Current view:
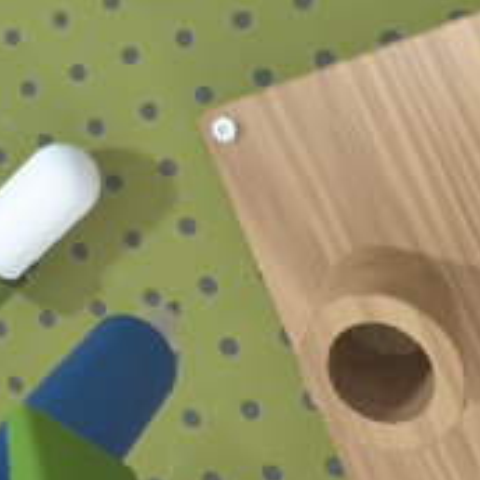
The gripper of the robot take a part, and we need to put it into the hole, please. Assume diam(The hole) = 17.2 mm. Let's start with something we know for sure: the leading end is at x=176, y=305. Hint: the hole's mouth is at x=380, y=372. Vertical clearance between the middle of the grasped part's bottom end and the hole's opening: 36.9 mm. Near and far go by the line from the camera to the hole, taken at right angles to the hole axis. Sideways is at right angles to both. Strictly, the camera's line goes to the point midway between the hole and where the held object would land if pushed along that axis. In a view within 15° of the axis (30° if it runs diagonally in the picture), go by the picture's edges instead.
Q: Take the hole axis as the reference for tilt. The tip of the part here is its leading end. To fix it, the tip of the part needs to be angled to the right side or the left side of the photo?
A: It needs to be angled to the left side.
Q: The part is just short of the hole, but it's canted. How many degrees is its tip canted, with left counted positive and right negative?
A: -2°
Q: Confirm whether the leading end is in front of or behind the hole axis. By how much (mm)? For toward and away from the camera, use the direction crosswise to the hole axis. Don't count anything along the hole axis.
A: in front, 6 mm
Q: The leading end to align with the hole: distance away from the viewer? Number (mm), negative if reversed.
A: 6
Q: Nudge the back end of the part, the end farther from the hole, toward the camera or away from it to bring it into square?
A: Toward the camera
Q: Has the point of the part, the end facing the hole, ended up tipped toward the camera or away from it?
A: Toward the camera
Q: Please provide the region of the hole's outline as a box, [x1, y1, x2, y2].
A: [327, 322, 435, 423]
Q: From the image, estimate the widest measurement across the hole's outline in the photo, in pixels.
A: 115 px
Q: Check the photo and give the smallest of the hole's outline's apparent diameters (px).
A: 93 px
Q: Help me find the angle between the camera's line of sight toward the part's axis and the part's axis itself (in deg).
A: 30 deg
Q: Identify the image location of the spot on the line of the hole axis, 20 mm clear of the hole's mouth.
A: x=374, y=415
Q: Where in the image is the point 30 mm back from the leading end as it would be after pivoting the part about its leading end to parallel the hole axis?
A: x=121, y=370
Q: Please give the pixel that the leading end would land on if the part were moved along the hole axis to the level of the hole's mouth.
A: x=221, y=252
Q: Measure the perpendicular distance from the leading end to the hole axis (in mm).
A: 32 mm
